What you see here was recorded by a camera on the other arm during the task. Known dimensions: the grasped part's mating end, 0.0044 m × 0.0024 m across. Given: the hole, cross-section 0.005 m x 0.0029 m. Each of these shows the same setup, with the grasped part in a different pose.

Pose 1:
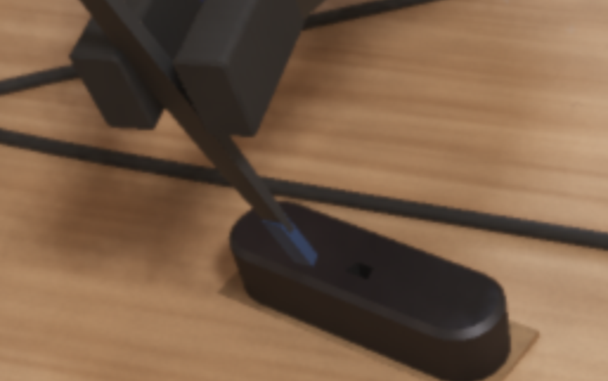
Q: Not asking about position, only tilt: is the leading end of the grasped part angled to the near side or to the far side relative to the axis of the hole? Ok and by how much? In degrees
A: far side, 3 degrees

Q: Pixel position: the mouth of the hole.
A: (360,270)

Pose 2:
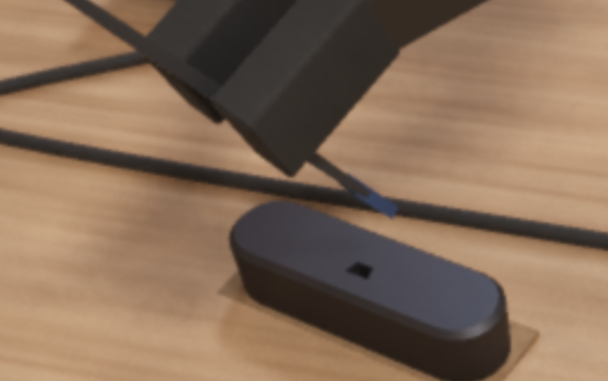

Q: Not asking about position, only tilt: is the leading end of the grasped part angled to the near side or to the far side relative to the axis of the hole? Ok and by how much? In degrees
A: far side, 18 degrees

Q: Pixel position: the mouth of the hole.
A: (360,270)

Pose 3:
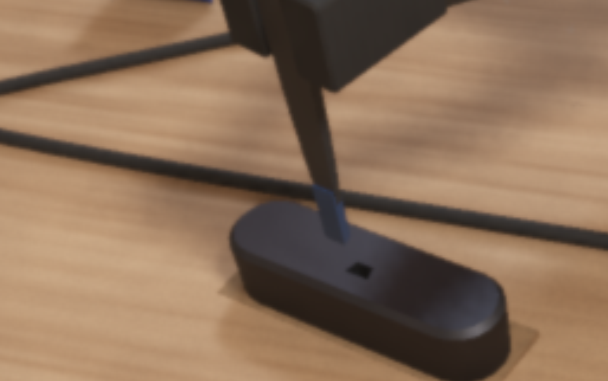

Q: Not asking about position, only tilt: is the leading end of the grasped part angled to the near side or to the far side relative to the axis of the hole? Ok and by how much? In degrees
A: 0 degrees

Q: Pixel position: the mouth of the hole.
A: (360,270)

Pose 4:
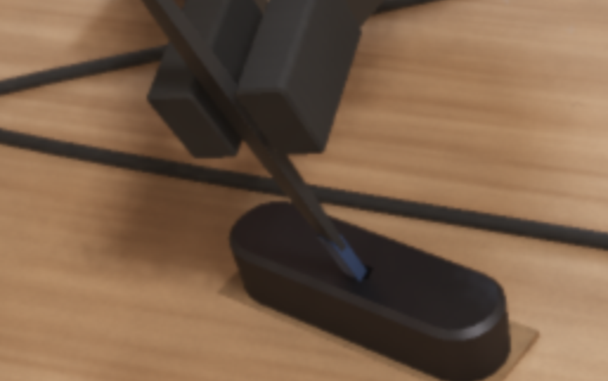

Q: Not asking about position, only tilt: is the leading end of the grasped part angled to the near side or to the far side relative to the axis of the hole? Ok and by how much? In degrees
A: far side, 6 degrees

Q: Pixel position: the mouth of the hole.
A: (360,270)

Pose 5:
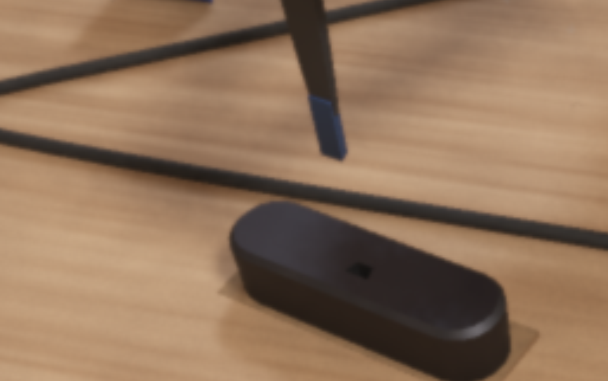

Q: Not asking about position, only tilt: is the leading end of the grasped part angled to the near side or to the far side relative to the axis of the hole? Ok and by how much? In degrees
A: 0 degrees

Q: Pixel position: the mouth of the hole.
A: (360,270)
